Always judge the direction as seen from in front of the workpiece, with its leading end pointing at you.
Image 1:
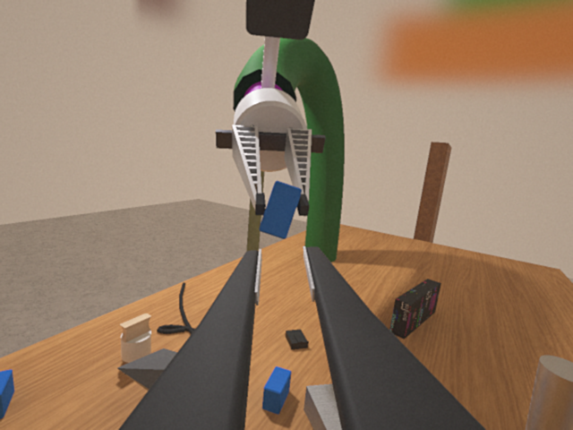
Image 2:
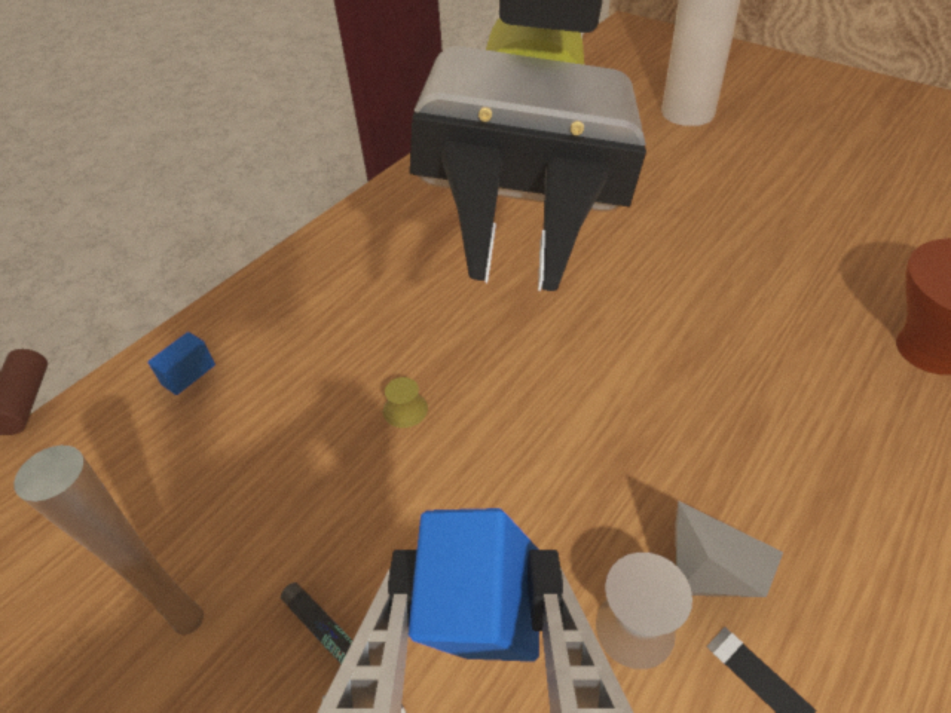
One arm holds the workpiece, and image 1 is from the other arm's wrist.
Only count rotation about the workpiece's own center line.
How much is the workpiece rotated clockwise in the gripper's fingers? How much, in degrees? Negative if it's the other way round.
17.6
